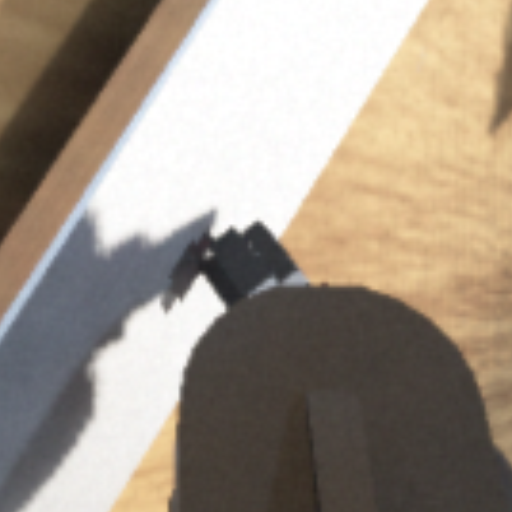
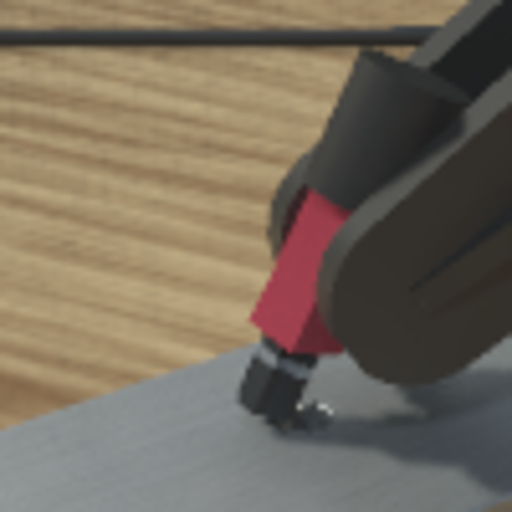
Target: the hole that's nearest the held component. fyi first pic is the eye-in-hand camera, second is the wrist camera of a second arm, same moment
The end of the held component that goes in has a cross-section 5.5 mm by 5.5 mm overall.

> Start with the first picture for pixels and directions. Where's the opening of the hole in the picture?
(187, 271)

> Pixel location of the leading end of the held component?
(232, 247)

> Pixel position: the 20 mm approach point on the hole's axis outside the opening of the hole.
(449, 417)

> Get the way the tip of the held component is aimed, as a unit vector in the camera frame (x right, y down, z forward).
[-0.47, -0.68, 0.56]

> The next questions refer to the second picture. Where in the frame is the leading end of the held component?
(262, 408)

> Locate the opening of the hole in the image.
(300, 417)

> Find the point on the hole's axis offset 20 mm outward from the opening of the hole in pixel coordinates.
(295, 226)

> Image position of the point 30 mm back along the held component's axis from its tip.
(392, 128)

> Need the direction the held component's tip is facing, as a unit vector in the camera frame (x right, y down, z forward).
[-0.42, 0.85, 0.31]

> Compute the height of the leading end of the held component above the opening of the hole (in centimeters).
0.1 cm

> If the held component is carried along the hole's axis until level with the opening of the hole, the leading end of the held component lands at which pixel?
(262, 421)

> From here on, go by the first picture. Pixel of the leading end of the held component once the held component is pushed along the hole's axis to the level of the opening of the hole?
(215, 237)

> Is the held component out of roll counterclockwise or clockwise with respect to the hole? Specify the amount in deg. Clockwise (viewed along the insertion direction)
Counterclockwise, 8°

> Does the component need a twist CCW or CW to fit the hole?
It needs an 8° twist CW.

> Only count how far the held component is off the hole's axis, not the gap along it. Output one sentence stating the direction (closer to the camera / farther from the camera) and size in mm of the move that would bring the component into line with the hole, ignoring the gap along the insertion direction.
Move it 2 mm closer to the camera.

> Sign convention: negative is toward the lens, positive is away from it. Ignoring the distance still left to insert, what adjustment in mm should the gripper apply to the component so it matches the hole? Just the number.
-2

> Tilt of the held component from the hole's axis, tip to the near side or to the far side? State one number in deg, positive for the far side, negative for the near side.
+15

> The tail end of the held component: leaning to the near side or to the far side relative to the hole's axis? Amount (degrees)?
Near side, 15°

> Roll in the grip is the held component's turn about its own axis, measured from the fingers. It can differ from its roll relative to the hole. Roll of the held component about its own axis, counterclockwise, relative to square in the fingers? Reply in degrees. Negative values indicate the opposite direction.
+28

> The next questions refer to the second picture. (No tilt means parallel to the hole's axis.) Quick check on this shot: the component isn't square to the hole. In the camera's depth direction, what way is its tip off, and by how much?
Toward the camera, 8°

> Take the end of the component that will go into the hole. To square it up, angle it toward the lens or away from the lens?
Away from the lens
